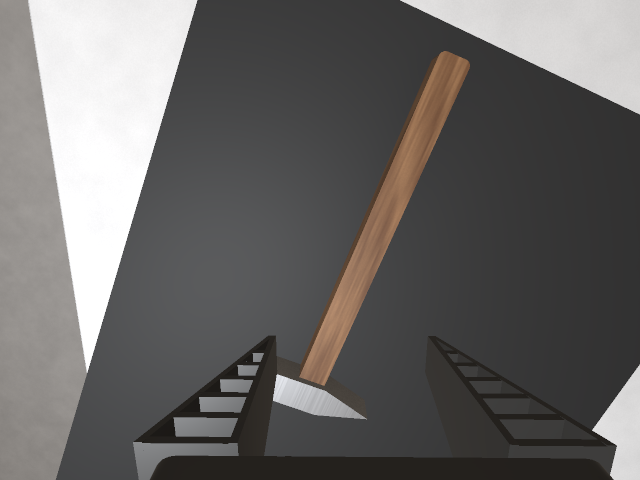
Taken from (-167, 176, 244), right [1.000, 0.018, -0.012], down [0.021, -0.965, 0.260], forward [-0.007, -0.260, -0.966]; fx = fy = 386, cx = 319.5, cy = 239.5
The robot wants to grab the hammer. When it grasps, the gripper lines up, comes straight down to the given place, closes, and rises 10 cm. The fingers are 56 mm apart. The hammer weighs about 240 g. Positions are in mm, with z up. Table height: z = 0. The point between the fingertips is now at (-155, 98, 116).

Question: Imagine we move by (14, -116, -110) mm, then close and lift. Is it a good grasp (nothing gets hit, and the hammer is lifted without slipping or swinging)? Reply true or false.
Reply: false

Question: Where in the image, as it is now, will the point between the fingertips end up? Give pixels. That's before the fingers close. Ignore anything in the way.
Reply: (354, 413)
